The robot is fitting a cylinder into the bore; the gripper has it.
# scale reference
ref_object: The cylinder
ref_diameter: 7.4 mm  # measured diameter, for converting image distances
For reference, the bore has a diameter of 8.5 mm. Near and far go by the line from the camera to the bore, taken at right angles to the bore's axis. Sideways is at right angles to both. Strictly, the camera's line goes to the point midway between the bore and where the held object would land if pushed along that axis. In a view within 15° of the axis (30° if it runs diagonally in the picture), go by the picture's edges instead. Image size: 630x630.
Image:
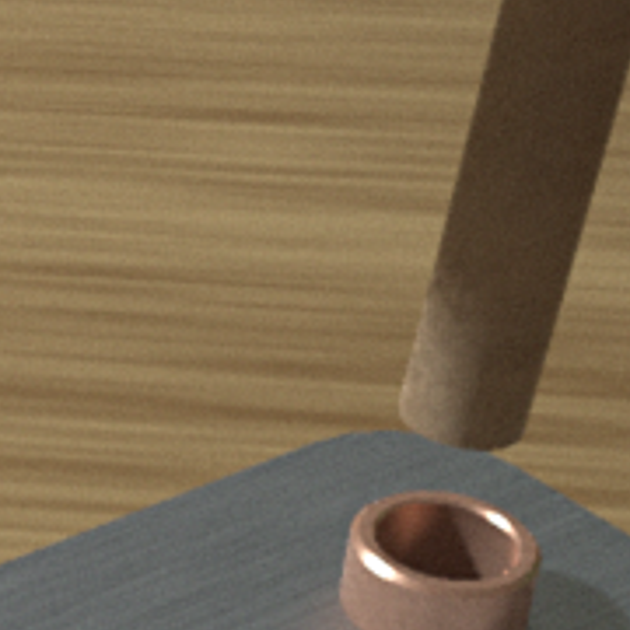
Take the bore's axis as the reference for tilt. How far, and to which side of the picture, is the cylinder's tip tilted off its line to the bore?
3.1° to the left
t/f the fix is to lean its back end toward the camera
true
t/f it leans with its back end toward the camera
false
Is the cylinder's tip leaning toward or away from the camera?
It's leaning toward the camera.
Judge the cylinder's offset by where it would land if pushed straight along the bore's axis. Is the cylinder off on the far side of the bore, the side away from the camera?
Yes
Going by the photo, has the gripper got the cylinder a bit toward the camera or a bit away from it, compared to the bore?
A bit away from the camera, 1.1 mm.
